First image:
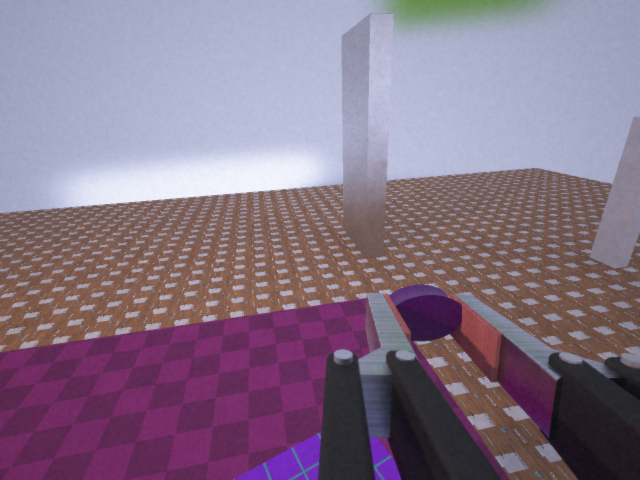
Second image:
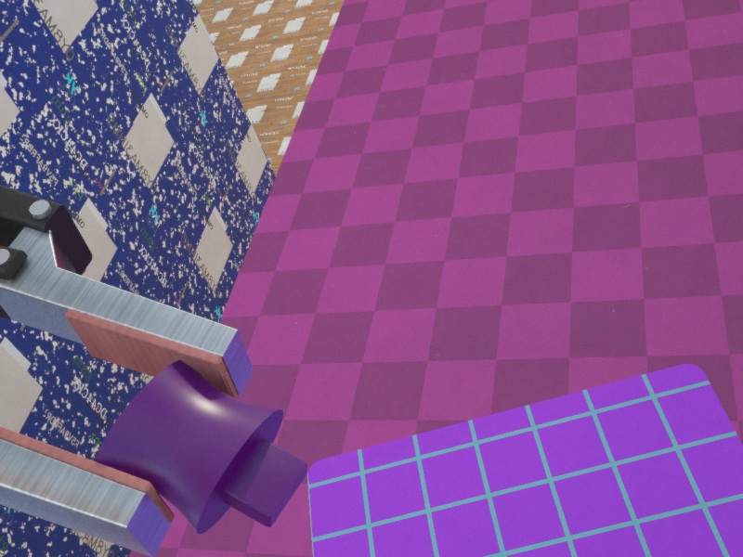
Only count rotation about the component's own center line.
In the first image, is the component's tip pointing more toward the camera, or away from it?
Away
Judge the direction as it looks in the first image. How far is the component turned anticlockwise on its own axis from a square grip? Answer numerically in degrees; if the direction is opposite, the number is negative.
12
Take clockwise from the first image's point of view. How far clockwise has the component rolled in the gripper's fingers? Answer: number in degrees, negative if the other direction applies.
-12
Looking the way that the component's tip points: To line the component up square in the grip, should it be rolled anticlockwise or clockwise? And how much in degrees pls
Clockwise, 12°
